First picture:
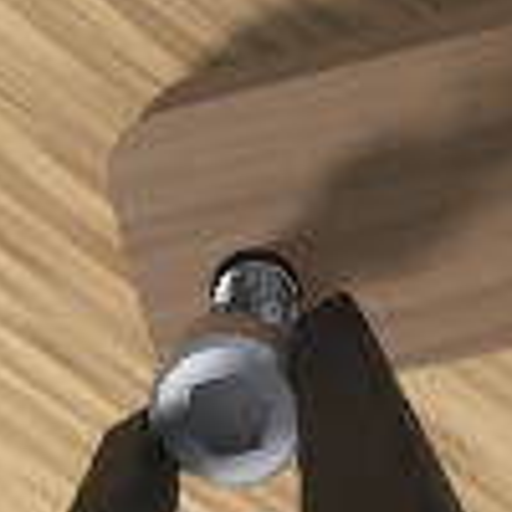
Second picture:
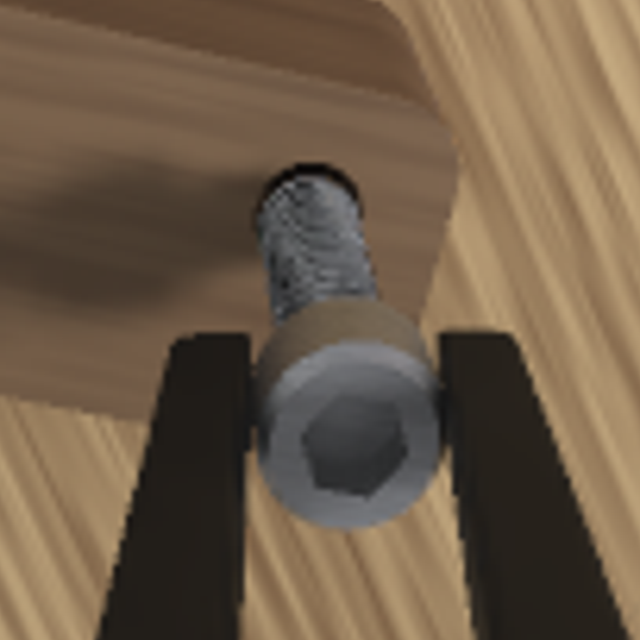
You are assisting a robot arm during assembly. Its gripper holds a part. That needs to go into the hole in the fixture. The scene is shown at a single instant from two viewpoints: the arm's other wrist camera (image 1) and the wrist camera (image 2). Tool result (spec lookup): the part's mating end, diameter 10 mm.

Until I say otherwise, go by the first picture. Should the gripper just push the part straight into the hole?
Yes. It's lined up and straight, so guide it straight in.
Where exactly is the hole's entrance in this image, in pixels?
(255, 292)
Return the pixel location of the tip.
(257, 299)
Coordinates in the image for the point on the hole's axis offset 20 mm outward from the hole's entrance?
(237, 357)
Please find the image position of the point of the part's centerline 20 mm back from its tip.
(240, 367)
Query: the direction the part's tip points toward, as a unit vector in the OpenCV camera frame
[0.11, -0.16, 0.98]
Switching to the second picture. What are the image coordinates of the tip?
(308, 222)
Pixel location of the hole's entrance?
(308, 215)
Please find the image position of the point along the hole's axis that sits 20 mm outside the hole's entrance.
(335, 341)
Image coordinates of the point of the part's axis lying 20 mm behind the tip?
(335, 351)
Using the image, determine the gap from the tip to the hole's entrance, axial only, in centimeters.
0.19 cm
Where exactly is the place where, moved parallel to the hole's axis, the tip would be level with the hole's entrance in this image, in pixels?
(306, 211)
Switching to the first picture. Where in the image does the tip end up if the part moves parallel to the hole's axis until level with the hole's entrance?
(259, 294)
